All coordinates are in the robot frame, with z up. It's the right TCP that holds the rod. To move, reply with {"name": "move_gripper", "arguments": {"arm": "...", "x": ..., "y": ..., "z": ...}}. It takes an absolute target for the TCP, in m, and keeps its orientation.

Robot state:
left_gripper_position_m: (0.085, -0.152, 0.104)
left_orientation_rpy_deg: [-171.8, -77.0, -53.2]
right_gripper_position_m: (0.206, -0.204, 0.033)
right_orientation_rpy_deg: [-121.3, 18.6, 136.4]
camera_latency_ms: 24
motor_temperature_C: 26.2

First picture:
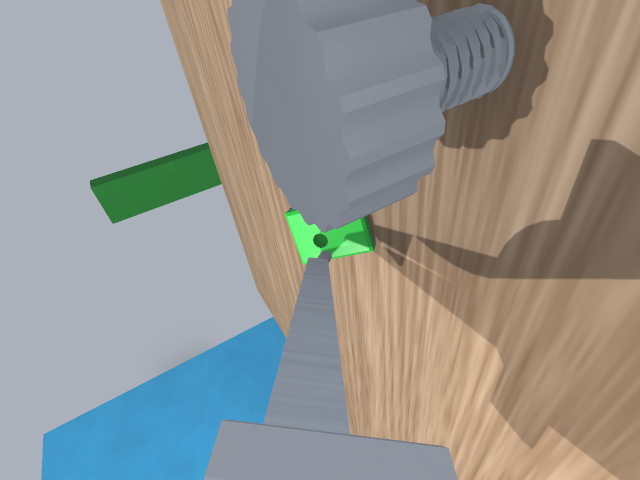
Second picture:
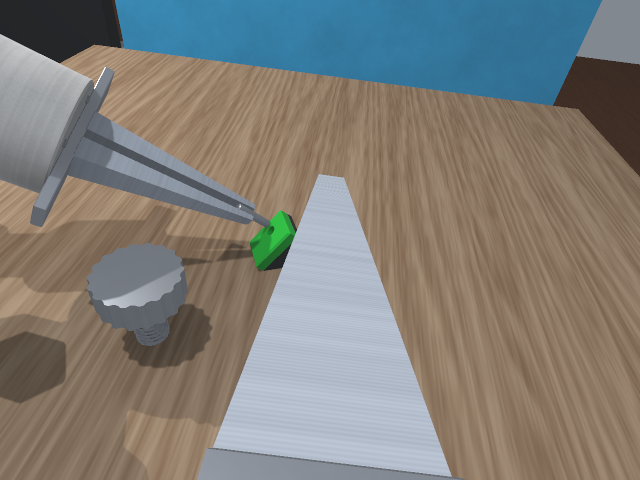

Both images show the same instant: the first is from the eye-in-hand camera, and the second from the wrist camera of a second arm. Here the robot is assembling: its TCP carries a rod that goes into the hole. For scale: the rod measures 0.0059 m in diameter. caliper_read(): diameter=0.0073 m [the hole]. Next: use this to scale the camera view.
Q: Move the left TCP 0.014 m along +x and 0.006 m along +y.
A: {"name": "move_gripper", "arguments": {"arm": "left", "x": 0.099, "y": -0.146, "z": 0.104}}
